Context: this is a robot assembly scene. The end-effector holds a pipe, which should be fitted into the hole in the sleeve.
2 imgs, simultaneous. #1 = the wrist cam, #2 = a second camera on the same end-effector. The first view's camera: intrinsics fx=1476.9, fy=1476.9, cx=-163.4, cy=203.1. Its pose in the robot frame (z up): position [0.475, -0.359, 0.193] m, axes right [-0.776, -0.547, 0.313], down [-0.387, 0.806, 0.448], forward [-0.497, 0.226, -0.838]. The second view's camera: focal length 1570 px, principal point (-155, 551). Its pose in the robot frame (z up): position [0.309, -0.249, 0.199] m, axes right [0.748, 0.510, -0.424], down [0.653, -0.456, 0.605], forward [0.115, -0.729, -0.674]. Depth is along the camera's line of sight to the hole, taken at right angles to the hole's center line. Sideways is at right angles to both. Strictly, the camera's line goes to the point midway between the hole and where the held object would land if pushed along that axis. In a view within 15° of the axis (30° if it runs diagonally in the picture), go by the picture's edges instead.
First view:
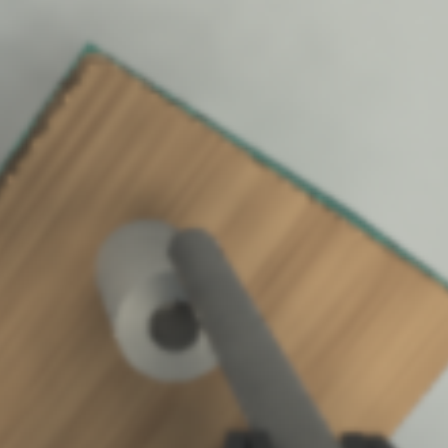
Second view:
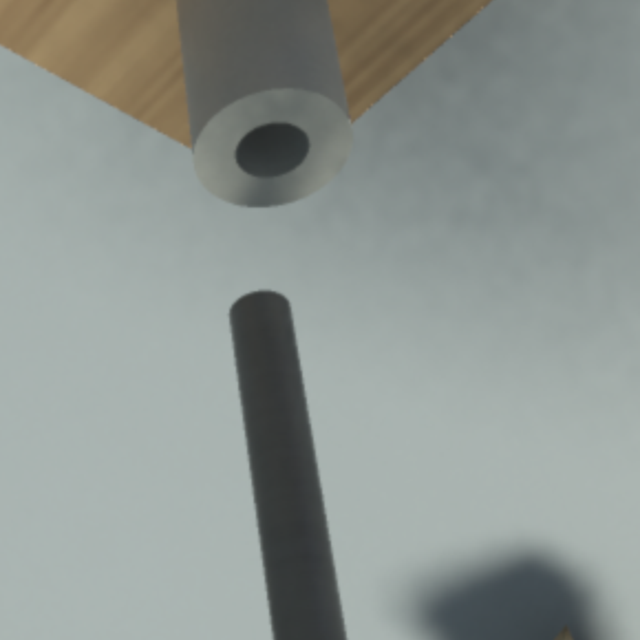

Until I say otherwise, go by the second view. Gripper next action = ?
Tilt the pipe's tail end 2° further from the camera, pivoting on its tip. Move the pipe 3 mm to the right and 13 mm nearer to the camera. Then push it straight in.
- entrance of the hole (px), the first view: (175, 326)
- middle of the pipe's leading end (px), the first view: (193, 251)
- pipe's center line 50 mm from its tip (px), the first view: (279, 410)
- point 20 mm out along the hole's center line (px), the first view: (201, 377)
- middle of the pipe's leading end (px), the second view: (259, 312)
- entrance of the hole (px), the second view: (272, 150)
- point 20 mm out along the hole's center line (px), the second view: (293, 296)
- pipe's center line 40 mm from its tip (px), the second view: (308, 629)
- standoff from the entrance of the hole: 10 mm
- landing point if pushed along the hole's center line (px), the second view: (250, 243)
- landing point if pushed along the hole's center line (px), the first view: (180, 231)
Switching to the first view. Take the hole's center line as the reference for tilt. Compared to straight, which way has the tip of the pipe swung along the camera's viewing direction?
Toward the camera
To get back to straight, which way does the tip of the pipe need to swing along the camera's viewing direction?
Away from the camera
